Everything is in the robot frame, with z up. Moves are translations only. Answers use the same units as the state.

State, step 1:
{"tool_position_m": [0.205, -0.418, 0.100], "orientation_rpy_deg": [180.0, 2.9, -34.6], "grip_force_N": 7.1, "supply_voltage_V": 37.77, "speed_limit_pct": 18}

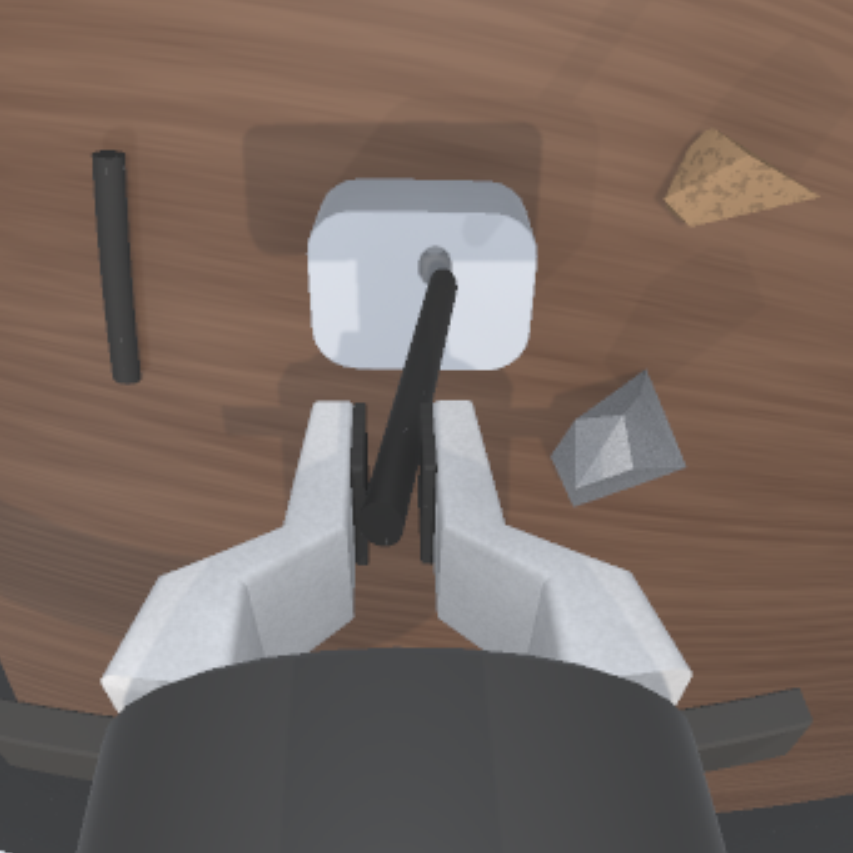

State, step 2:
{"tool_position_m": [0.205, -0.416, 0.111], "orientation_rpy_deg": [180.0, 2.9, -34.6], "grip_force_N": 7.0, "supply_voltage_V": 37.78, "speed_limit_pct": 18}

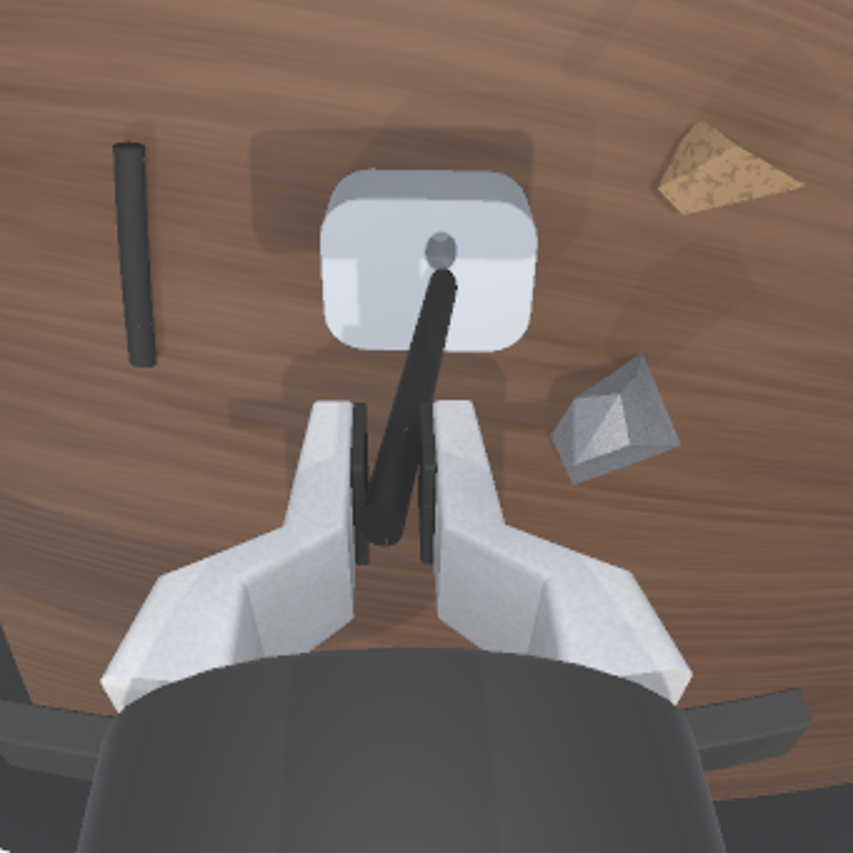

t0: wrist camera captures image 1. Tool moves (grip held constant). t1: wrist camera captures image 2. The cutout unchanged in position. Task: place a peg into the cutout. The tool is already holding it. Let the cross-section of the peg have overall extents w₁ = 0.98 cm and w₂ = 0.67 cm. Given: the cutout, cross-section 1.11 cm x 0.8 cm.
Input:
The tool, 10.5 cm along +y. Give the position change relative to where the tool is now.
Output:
[0.000, 0.105, 0.000]

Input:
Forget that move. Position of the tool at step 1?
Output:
[0.205, -0.418, 0.100]

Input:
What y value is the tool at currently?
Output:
-0.416
